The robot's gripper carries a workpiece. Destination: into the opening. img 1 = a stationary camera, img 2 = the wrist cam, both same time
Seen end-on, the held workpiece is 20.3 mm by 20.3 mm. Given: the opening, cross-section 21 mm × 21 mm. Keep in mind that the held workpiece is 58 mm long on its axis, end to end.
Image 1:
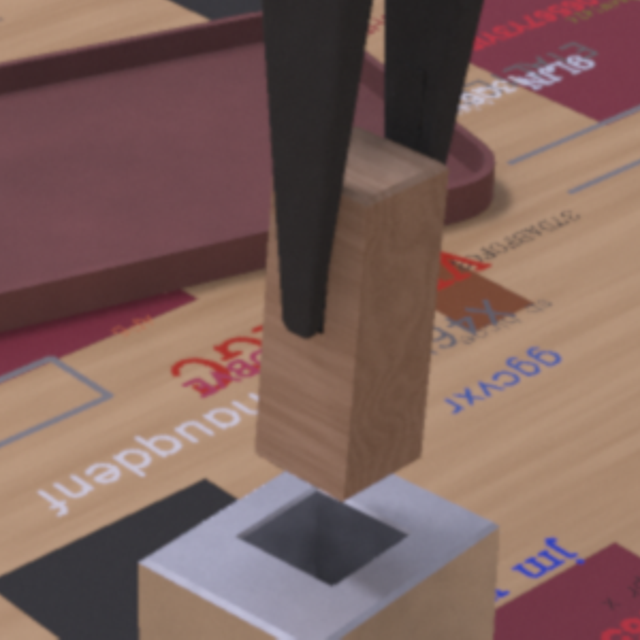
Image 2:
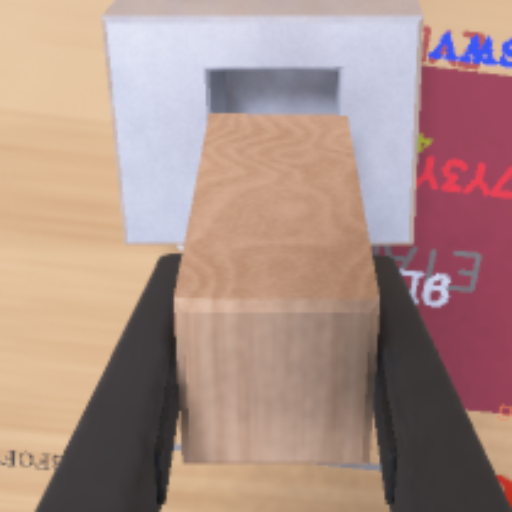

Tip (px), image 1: (337, 460)
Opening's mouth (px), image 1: (324, 534)
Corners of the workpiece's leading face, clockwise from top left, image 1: (262, 458), (332, 420), (412, 462), (342, 502)
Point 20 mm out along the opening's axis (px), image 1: (327, 437)
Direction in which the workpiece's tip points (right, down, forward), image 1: [-0.06, 0.90, 0.44]
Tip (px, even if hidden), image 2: (278, 176)
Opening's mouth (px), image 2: (275, 134)
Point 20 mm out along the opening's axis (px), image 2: (269, 178)
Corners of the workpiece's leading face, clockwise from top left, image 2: (216, 117), (340, 119), (336, 232), (219, 231)
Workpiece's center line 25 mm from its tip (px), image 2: (277, 249)
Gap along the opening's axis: 15.5 mm
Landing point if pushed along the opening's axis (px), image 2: (281, 143)
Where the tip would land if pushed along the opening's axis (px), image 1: (335, 535)

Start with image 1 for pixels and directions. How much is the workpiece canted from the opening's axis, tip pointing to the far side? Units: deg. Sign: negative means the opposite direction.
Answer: -1
